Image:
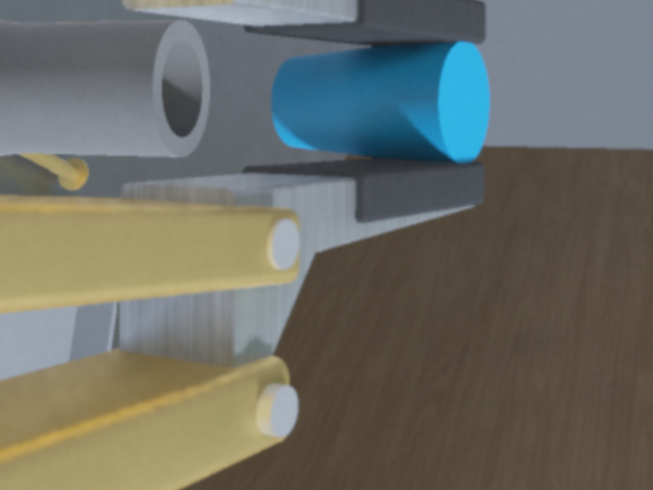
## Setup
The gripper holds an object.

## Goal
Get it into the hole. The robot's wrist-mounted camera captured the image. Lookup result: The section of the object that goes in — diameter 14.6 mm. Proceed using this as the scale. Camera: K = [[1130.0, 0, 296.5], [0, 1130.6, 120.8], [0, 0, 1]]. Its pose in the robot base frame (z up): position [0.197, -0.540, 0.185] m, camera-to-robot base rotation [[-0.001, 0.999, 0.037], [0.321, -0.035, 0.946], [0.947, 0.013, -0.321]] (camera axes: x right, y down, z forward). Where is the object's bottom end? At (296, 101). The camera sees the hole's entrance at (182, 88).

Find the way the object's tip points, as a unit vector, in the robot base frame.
[0.01, 0.24, -0.97]
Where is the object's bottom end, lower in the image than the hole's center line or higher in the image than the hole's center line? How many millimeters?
lower, 1.8 mm
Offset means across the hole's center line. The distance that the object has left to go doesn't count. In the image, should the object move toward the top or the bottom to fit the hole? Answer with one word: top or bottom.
top
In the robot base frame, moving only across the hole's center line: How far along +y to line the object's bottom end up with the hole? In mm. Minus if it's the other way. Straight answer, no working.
9.8
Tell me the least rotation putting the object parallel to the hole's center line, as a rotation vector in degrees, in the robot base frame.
[-14, 0, 0]
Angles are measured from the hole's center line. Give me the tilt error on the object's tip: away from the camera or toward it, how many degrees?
Away from the camera, 13.7°
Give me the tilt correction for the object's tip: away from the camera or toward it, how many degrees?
Toward the camera, 13.7°
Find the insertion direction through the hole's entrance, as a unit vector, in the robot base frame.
[0.00, 0.00, -1.00]
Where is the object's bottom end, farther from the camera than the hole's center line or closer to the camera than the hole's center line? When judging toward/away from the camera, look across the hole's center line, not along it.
closer
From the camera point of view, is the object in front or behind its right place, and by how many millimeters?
In front, 9.7 mm
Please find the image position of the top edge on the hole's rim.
(183, 39)
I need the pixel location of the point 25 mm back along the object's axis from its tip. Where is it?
(464, 102)
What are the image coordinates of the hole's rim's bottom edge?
(182, 137)
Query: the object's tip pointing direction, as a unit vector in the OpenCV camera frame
[-0.84, -0.01, 0.54]
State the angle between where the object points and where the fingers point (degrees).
90.0 degrees
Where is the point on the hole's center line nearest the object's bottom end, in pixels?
(317, 89)
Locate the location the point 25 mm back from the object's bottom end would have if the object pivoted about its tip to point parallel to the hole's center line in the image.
(478, 103)
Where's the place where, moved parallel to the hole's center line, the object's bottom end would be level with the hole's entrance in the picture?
(154, 100)
